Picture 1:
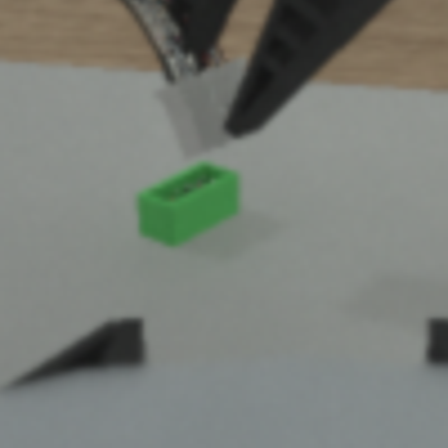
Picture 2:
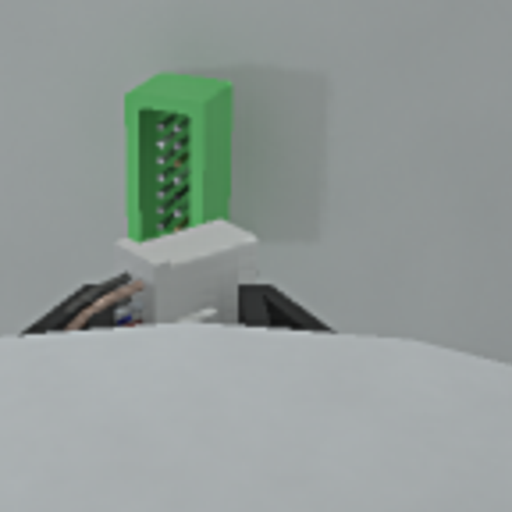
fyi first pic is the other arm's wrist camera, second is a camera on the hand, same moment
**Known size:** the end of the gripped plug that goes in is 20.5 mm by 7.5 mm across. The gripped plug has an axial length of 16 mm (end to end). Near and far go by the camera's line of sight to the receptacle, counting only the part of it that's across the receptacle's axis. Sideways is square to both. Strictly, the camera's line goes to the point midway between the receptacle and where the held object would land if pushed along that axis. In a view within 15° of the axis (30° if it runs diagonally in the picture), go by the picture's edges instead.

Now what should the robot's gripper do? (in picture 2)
Tilt the gripped plug's back end 22° down in the image and 19° closer to the camera, pivoting on its leading end. Shift the gripped plug 17.9 mm up in the image and 6.4 mm farther from the camera. Then slide it straight in.
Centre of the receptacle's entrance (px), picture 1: x=188, y=183
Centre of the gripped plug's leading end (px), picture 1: x=226, y=142
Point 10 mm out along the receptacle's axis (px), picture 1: x=187, y=144
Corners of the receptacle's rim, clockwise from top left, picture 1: x=146, y=193, x=204, y=165, x=229, y=173, x=171, y=202
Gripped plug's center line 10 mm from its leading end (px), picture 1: x=209, y=99
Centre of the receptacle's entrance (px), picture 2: x=164, y=183
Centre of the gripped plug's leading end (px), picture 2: x=236, y=302
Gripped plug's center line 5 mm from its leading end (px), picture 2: x=205, y=313
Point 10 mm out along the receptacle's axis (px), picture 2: x=133, y=208
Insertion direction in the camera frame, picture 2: [0.41, -0.44, 0.80]
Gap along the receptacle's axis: 17.3 mm
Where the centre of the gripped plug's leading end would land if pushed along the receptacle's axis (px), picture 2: x=282, y=248
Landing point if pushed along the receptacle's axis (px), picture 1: x=227, y=214
